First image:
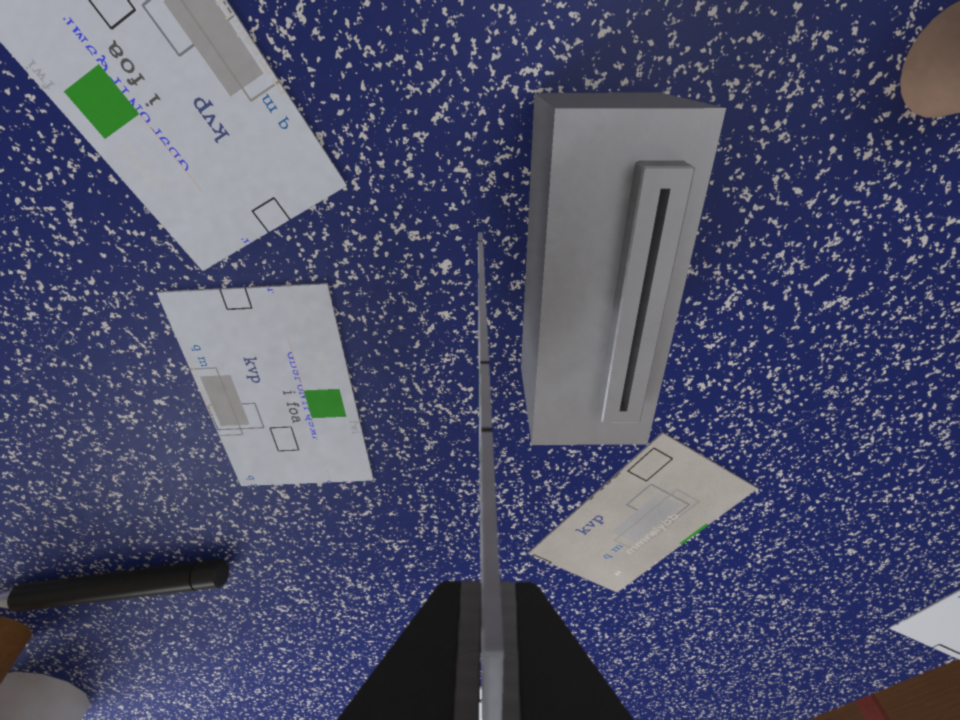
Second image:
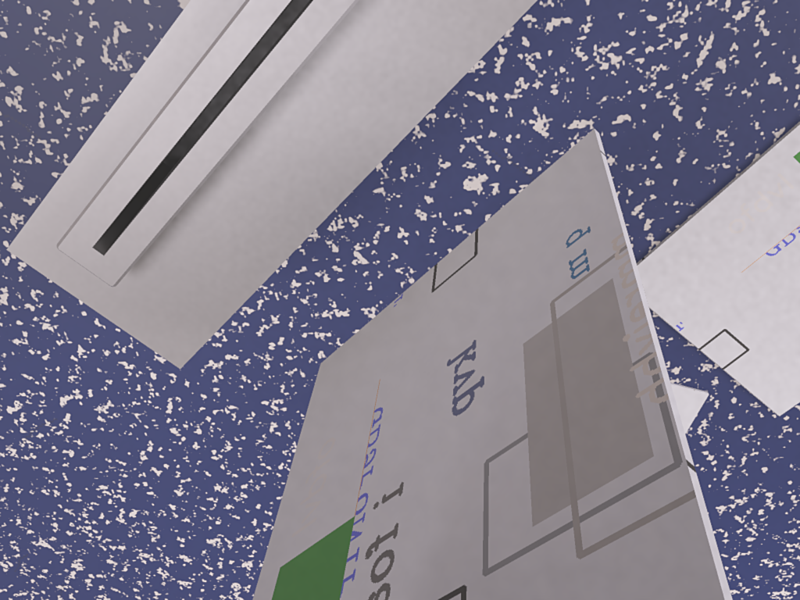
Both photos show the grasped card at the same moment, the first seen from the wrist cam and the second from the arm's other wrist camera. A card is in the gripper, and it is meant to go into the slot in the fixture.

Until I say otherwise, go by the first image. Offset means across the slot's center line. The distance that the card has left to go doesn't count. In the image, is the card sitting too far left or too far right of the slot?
Left

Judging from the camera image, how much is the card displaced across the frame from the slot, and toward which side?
36.8 mm toward the left

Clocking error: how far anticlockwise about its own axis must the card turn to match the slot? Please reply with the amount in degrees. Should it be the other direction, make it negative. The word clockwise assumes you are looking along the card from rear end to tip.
0.0

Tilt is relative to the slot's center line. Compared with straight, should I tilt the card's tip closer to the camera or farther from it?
Closer to the camera.

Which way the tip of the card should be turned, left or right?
It should be turned to the right.

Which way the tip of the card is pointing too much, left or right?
It points too much to the left.
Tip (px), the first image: (480, 351)
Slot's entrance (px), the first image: (641, 314)
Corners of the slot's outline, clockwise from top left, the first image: (660, 190), (670, 190), (627, 410), (619, 410)
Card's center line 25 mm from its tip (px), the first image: (481, 413)
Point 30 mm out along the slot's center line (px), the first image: (690, 393)
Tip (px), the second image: (444, 260)
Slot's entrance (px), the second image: (206, 117)
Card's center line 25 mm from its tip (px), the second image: (432, 375)
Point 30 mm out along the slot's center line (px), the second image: (130, 212)
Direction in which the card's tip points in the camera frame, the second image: [0.10, -0.56, 0.82]
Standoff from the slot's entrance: 3.3 mm
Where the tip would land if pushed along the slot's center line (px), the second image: (443, 250)
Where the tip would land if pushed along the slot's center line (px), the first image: (480, 344)

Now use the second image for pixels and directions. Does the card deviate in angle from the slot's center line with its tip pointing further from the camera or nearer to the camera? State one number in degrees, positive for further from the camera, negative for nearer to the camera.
-4.2

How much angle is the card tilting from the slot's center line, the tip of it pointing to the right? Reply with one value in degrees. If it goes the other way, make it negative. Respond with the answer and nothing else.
+2.1

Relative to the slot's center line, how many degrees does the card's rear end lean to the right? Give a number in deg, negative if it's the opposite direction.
-2.1
